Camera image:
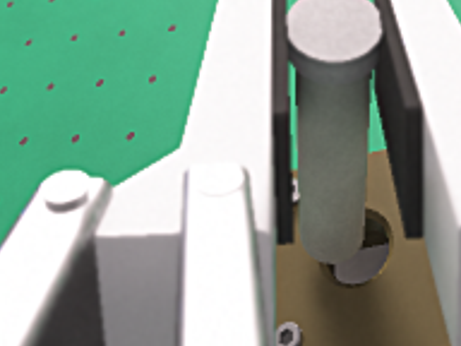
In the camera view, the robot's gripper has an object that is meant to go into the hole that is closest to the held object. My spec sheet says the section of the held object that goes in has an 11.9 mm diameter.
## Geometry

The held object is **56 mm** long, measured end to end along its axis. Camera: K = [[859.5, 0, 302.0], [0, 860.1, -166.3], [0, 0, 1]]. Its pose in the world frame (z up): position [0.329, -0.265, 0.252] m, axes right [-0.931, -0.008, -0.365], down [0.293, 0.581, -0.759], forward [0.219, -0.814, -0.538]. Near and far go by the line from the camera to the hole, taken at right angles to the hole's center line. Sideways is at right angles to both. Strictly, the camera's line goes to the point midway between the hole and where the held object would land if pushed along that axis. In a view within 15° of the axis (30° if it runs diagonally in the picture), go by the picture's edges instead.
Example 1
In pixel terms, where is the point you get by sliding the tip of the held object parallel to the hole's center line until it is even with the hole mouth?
(335, 240)

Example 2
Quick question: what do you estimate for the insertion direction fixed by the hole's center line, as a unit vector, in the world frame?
[0.00, 0.00, -1.00]

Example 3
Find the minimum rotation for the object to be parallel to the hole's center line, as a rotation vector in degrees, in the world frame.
[-1, 21, 0]

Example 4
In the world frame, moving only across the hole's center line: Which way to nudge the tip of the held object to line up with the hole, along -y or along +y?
+y

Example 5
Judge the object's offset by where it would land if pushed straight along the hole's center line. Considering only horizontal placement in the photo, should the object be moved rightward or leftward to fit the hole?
It should be moved rightward.

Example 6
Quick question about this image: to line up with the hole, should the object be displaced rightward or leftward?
It should be displaced rightward.

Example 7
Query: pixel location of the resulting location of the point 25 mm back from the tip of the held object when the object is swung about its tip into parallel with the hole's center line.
(280, 160)

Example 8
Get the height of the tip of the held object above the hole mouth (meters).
0.002

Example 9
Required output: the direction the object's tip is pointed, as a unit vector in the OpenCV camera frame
[0.01, 0.82, 0.57]

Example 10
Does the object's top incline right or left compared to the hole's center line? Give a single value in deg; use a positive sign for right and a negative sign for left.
18.2

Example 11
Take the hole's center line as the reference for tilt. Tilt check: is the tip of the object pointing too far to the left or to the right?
left

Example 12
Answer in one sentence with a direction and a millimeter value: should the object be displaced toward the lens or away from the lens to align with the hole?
It should be displaced 3 mm toward the lens.

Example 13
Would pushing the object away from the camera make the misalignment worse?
Yes

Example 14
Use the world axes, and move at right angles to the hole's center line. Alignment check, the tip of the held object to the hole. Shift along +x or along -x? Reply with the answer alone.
-x

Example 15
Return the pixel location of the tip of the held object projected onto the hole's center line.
(351, 240)

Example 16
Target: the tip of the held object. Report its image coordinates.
(331, 235)

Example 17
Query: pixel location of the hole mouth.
(354, 246)
